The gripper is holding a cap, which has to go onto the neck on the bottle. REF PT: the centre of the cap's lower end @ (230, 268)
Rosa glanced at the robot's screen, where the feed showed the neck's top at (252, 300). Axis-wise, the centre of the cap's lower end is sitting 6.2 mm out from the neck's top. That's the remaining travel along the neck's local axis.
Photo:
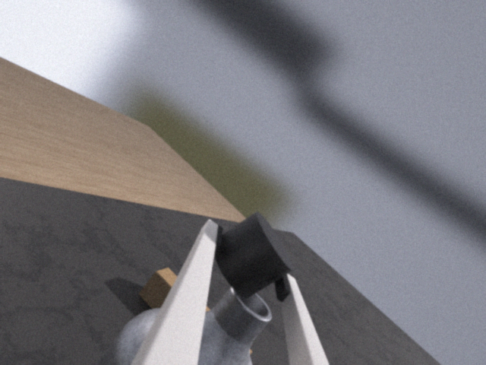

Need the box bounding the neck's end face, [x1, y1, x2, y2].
[231, 283, 272, 320]

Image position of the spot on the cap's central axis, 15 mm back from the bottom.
(266, 245)

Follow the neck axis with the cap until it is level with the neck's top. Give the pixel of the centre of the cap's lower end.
(219, 281)

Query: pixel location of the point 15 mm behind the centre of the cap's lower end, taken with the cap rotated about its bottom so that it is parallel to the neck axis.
(256, 234)

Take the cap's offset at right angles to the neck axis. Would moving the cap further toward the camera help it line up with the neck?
No

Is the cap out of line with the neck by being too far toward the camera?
Yes

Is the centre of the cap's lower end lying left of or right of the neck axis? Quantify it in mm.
left, 12.8 mm

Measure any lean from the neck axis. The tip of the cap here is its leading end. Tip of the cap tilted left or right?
Left

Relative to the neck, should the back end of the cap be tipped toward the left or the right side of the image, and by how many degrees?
Toward the left side, 19.0 degrees
